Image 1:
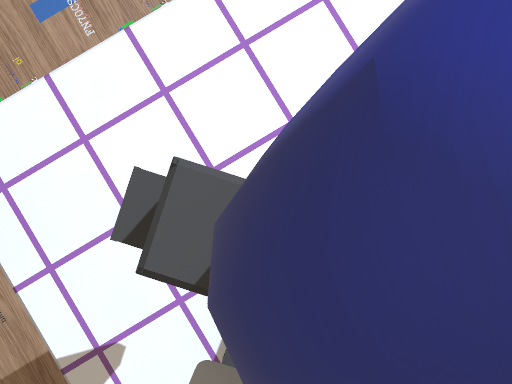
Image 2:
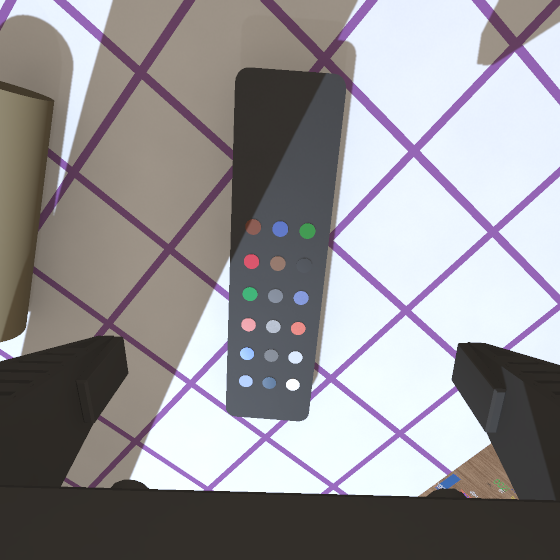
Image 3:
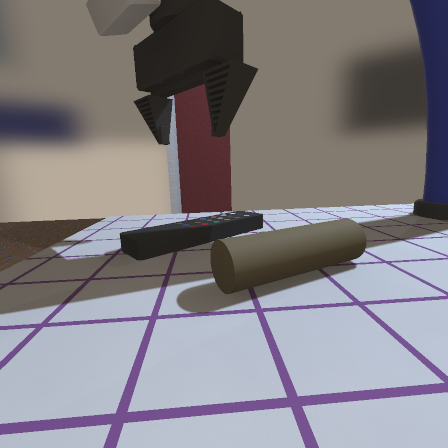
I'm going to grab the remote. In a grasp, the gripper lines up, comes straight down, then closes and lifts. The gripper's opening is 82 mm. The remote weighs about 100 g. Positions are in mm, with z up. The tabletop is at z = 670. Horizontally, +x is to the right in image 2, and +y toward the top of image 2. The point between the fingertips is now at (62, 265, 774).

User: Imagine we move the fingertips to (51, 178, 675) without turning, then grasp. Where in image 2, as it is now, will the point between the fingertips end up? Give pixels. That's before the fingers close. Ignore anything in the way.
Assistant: (268, 401)

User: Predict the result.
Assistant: It's held firmly, and lifts cleanly.

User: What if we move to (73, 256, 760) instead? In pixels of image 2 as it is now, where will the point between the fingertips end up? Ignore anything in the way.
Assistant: (327, 361)

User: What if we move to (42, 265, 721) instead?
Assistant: (236, 283)
